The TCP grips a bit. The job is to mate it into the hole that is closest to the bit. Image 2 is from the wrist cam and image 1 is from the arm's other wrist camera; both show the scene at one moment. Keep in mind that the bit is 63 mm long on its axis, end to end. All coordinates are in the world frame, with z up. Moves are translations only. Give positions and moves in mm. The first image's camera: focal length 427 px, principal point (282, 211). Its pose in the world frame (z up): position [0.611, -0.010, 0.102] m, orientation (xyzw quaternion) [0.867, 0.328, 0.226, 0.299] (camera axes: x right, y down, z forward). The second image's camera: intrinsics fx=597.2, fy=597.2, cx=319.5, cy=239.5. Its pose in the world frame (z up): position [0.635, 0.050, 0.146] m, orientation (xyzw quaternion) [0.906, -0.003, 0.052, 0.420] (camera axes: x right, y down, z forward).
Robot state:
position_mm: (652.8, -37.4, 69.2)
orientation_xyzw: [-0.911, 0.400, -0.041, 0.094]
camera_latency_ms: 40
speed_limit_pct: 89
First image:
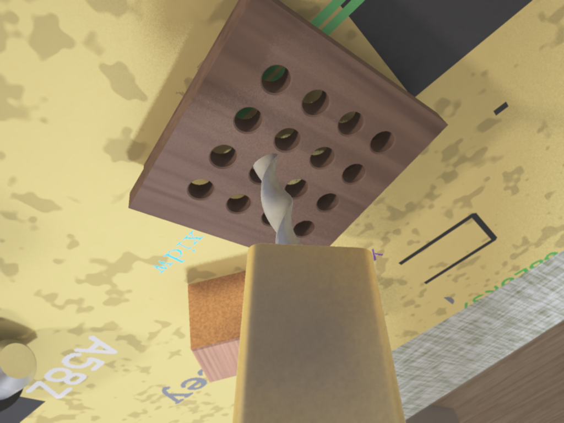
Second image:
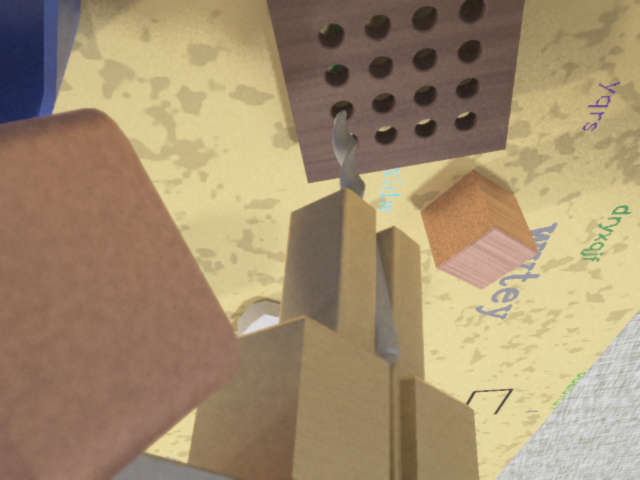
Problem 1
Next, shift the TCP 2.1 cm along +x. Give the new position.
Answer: (673.8, -37.4, 69.2)
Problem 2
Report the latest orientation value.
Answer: [-0.911, 0.400, -0.041, 0.094]
